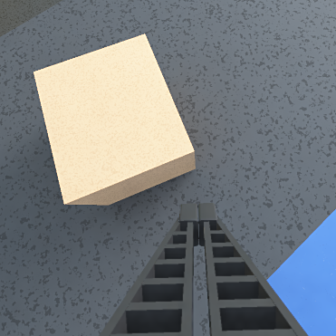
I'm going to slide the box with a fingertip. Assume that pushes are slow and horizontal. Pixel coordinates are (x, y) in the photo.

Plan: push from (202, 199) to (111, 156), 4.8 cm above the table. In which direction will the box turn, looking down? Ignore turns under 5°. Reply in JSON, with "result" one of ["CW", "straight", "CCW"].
{"result": "CW"}
